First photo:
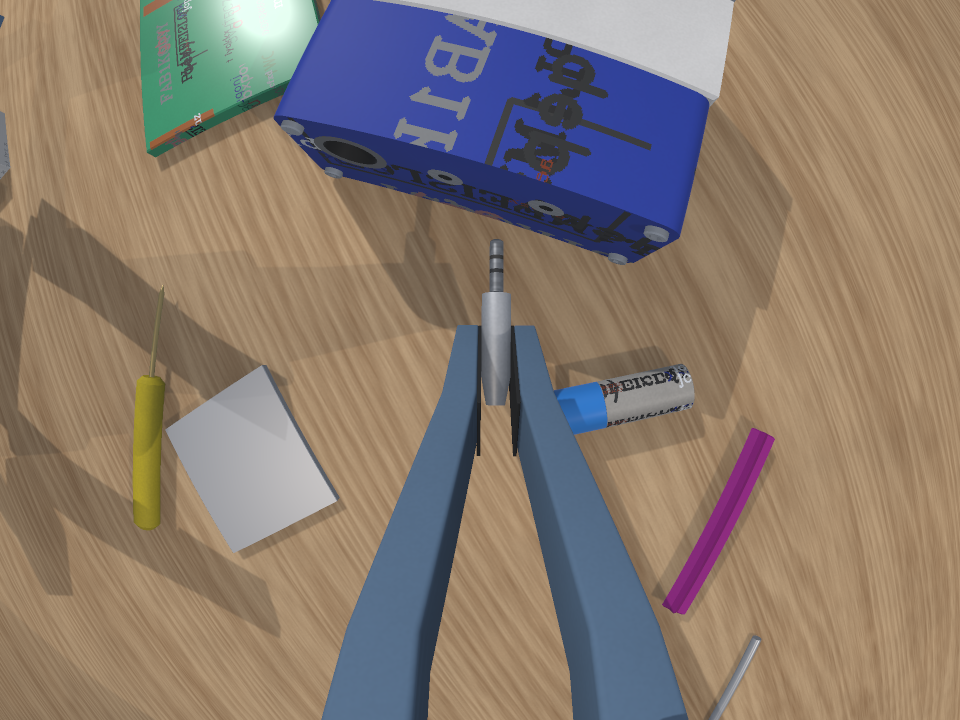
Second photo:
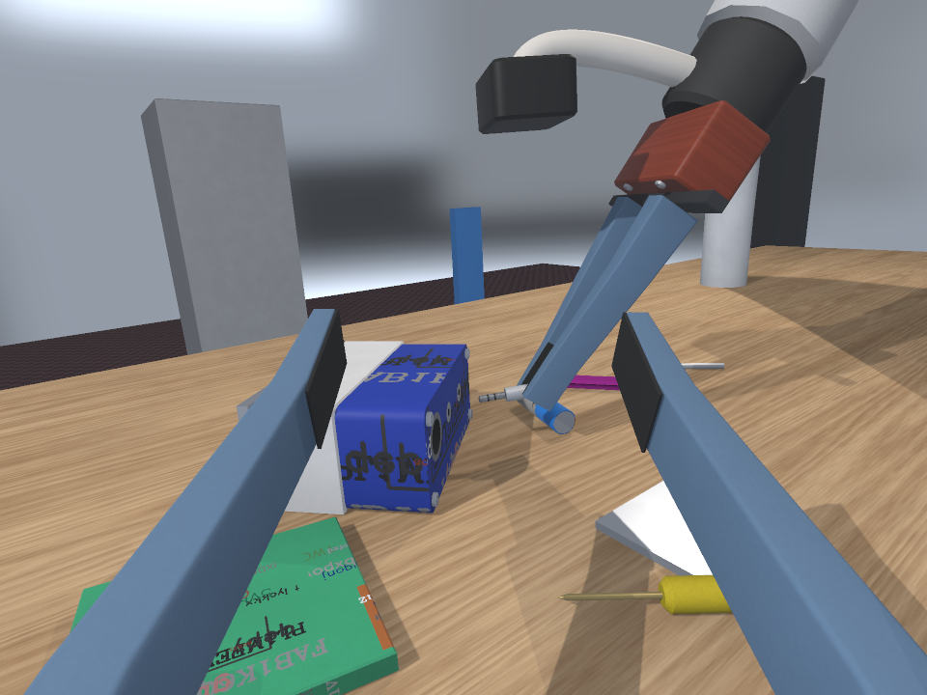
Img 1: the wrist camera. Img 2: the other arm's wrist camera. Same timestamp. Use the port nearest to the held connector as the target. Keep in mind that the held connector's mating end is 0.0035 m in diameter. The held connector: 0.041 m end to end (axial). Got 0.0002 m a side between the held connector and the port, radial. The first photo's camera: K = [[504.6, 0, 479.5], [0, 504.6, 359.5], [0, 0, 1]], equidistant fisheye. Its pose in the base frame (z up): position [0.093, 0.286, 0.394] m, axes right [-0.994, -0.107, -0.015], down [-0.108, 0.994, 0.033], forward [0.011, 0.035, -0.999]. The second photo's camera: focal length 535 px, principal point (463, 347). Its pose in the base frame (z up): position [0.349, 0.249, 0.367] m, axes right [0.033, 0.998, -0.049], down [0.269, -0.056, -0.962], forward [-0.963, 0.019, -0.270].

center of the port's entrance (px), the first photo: (545, 208)
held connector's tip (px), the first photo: (496, 240)
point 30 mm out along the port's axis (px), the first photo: (510, 318)
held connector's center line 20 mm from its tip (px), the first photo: (496, 318)
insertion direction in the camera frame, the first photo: [0.31, -0.95, -0.04]
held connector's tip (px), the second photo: (478, 399)
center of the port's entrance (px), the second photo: (458, 392)
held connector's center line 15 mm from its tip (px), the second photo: (507, 394)
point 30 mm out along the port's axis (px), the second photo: (515, 393)
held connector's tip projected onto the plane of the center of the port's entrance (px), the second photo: (455, 398)
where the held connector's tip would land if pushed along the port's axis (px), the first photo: (511, 197)

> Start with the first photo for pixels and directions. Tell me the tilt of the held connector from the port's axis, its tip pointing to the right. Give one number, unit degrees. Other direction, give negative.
-17.3

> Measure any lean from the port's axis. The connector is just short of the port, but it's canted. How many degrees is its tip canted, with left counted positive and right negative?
+17.3°

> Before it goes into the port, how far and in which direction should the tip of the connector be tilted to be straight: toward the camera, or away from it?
4.9° toward the camera

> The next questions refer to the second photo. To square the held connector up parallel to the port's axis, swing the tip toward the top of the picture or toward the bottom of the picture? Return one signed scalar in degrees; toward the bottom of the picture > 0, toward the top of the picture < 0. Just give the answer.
-10.4

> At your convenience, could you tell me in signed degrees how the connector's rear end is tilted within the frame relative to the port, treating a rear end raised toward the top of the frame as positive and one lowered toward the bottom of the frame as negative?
+10.4°

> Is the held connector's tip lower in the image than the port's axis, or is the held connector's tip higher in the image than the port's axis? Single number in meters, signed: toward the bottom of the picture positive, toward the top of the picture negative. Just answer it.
+0.004

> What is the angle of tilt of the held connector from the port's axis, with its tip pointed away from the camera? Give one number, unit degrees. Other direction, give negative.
-14.7

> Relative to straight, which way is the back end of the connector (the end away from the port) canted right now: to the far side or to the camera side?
Far side
